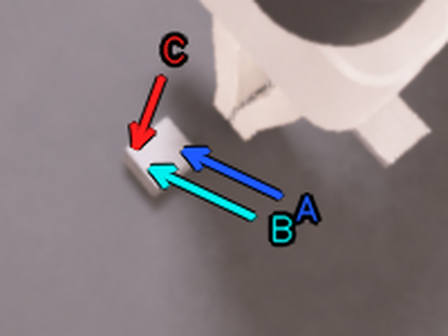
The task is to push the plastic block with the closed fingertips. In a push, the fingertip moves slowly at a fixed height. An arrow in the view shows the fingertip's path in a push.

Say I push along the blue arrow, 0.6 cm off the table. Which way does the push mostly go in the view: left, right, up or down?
left

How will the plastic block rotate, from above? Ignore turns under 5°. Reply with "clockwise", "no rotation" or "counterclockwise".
counterclockwise
